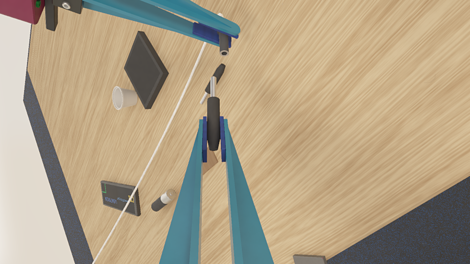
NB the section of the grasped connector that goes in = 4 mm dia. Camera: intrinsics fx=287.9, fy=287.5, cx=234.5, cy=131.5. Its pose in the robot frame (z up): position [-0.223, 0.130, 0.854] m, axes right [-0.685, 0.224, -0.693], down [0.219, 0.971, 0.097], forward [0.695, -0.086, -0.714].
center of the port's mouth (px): x=224, y=53
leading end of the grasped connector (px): x=213, y=77
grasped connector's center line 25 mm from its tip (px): x=213, y=109
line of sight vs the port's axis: 51°
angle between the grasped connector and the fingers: 28°
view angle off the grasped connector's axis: 55°
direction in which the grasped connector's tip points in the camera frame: [-0.03, -0.91, 0.41]
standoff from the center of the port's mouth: 25 mm
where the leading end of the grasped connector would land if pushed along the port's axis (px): x=212, y=48
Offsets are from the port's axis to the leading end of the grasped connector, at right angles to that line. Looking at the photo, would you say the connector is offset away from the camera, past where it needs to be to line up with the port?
No
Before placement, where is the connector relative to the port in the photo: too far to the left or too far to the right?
It's too far to the left.
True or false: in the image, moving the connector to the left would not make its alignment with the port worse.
False
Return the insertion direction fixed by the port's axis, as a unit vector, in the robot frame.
[0.11, -0.93, -0.34]
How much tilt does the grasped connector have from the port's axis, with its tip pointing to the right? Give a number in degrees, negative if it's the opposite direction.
1
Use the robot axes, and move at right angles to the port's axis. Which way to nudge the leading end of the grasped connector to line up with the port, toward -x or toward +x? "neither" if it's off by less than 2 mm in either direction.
neither
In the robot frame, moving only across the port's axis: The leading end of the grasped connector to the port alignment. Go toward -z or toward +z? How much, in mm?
-z, 10 mm
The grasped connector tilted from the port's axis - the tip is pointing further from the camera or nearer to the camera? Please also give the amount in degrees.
further, 1°
